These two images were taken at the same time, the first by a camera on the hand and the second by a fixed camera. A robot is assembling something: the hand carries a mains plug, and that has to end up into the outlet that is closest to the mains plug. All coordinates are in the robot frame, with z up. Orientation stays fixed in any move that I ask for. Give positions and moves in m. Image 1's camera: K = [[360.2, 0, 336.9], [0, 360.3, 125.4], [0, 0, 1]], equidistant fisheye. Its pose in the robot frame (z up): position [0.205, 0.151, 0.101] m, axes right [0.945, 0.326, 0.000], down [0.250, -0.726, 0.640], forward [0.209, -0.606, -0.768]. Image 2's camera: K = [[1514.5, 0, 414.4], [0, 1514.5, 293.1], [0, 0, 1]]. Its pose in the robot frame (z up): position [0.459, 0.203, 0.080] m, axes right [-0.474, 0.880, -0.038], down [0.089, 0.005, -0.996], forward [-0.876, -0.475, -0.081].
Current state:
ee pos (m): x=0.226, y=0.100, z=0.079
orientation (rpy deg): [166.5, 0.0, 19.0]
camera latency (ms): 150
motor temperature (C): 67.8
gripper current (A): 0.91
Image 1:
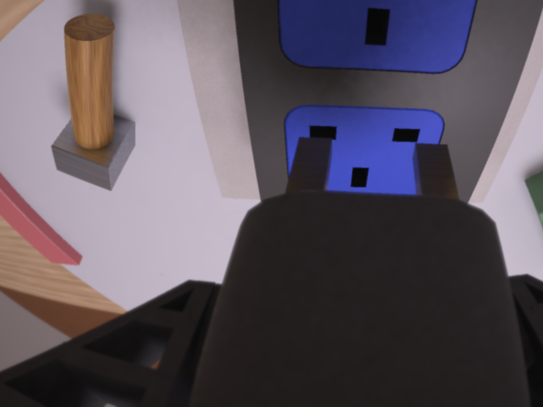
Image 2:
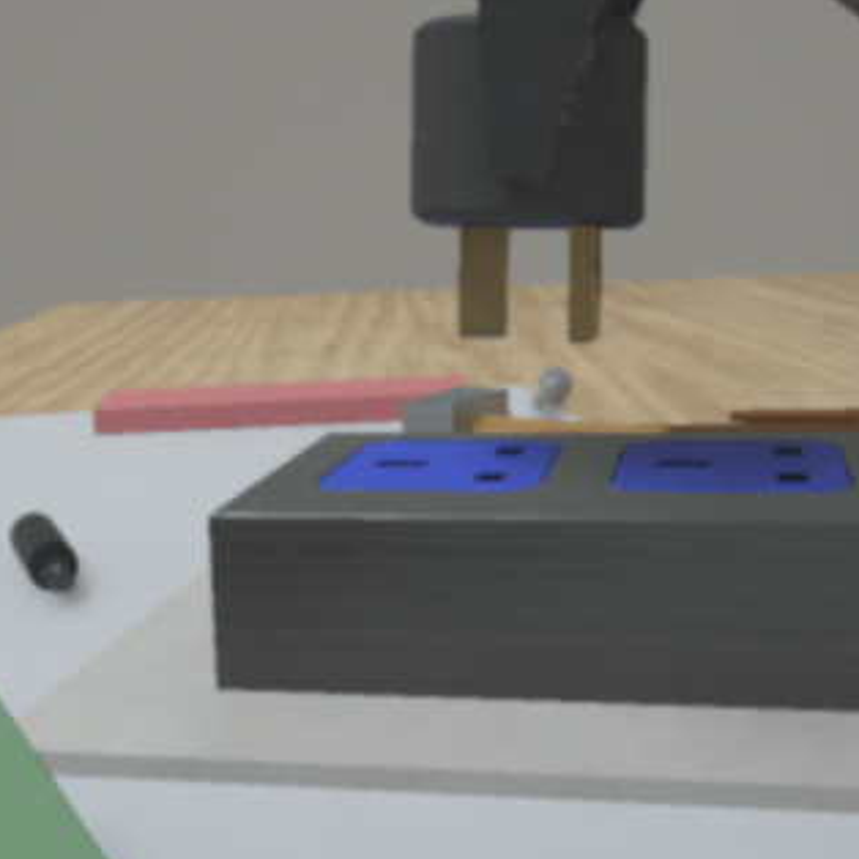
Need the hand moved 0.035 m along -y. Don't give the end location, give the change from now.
x=0.000, y=-0.035, z=0.000
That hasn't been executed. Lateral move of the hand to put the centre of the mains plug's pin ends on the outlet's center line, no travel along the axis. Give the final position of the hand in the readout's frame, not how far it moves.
x=0.231, y=0.086, z=0.079
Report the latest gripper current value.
0.91 A
